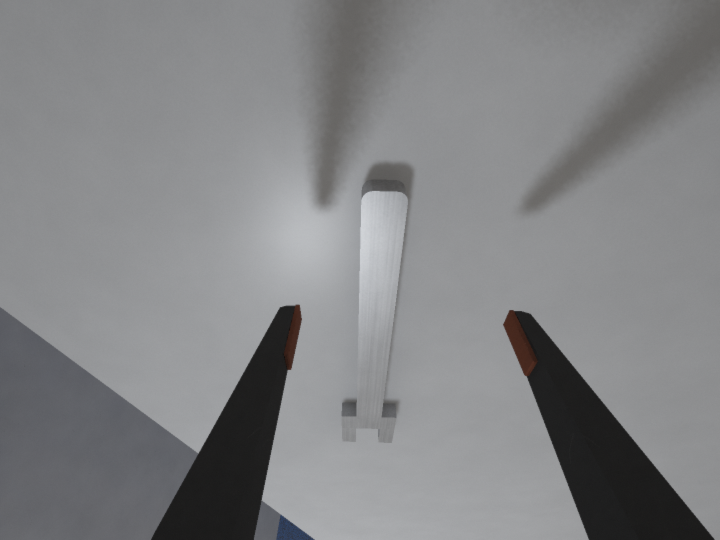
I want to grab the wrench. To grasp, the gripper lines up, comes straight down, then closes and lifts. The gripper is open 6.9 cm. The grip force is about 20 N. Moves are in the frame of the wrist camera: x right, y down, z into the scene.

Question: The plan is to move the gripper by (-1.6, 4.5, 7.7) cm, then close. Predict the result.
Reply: It's held firmly, and lifts cleanly.
